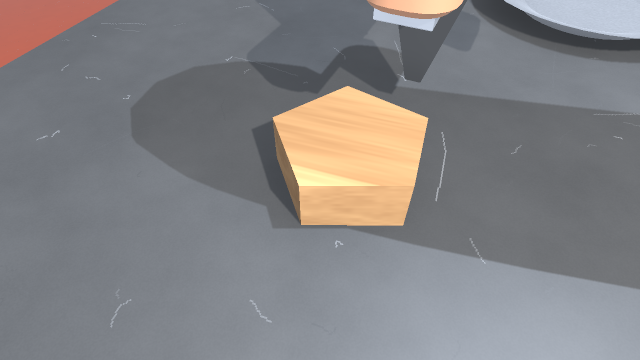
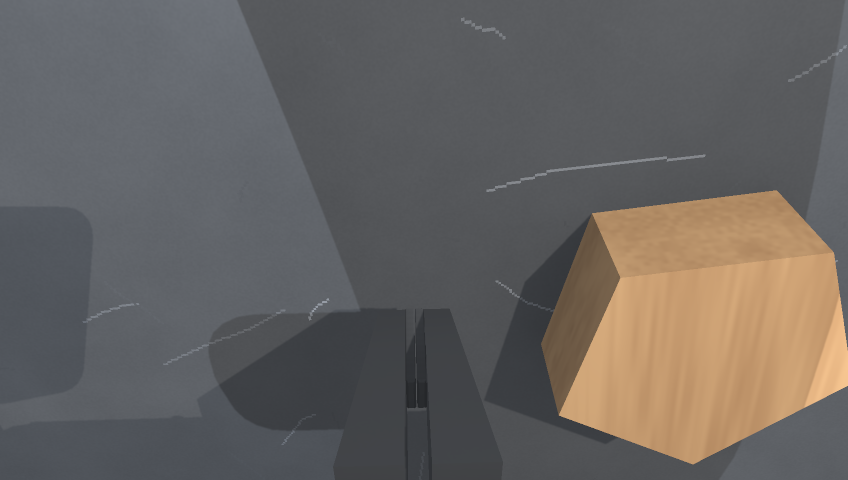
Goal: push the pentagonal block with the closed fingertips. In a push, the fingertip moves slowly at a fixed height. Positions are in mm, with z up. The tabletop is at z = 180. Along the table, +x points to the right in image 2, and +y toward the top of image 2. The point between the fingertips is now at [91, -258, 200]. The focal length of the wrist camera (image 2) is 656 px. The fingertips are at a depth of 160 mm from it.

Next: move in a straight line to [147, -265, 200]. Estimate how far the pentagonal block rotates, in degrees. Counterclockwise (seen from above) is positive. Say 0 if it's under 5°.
0

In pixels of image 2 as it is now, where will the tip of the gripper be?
[634, 336]

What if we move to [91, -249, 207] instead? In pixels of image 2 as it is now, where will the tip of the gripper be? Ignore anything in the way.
[413, 311]

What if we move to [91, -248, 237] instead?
[417, 412]
